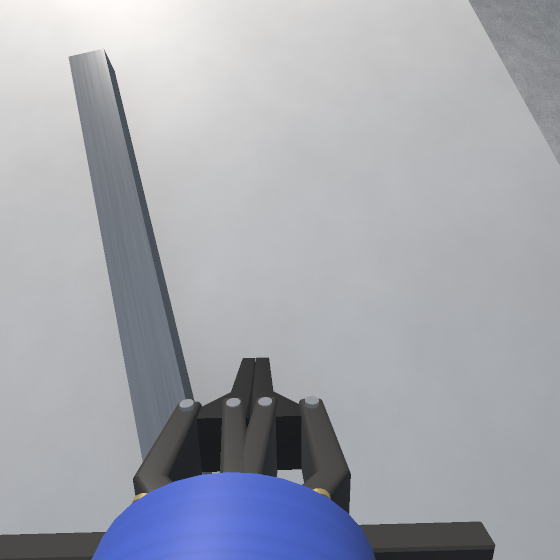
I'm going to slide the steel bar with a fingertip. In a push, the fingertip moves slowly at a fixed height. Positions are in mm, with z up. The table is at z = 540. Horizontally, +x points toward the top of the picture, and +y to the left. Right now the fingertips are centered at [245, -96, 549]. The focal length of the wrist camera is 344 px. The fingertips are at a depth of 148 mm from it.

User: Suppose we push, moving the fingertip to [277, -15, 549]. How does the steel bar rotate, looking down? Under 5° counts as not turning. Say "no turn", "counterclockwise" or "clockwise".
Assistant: clockwise
